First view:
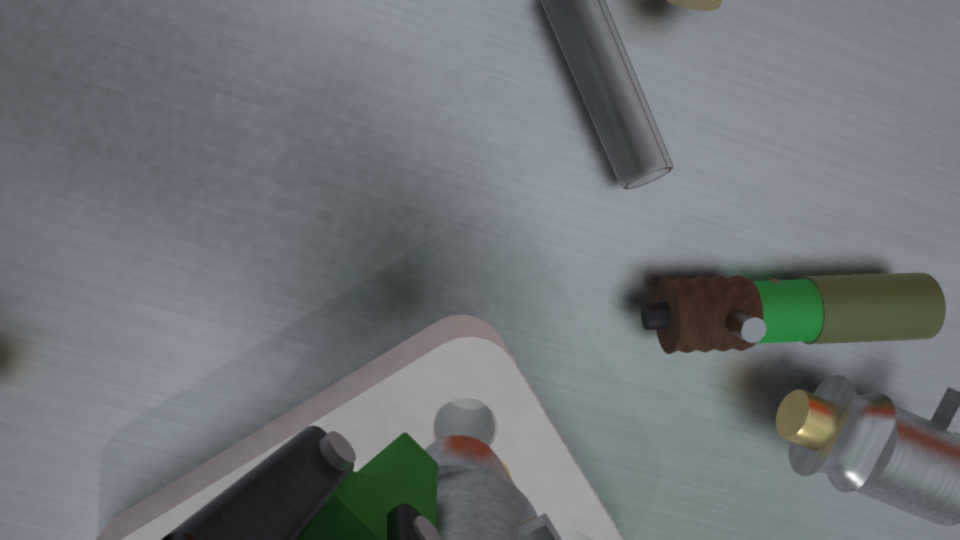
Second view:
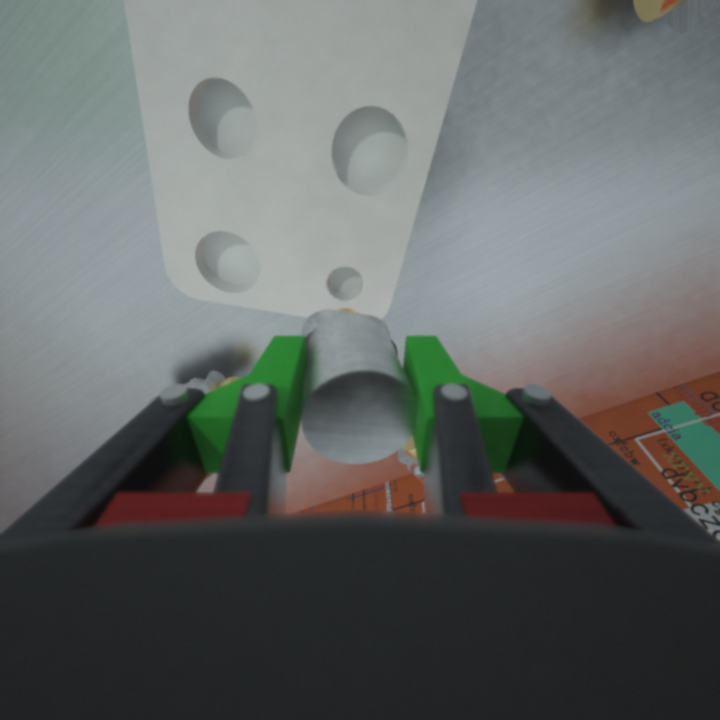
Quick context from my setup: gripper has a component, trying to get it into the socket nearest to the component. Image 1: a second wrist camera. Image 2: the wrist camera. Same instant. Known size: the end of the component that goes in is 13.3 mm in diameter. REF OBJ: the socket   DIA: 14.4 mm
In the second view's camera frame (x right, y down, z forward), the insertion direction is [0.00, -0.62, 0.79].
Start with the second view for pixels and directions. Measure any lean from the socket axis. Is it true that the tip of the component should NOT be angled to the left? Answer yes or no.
yes
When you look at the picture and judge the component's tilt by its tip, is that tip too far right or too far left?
The tip is too far left.
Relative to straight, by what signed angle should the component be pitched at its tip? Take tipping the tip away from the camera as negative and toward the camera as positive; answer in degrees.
+8°
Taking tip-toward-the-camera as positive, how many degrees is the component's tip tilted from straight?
-8 degrees
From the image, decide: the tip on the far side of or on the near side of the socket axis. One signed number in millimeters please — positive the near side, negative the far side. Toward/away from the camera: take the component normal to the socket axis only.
-0.4
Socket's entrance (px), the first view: (464, 427)
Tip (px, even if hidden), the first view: (478, 482)
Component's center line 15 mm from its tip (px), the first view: (472, 520)
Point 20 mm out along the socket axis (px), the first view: (472, 462)
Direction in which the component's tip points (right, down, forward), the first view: [0.07, -0.18, 0.98]
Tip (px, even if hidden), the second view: (344, 326)
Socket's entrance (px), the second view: (345, 284)
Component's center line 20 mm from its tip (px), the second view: (349, 355)
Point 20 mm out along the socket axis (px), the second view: (343, 309)
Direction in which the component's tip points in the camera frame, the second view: [-0.10, -0.50, 0.86]
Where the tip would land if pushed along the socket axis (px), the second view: (346, 286)
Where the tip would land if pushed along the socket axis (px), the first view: (464, 425)
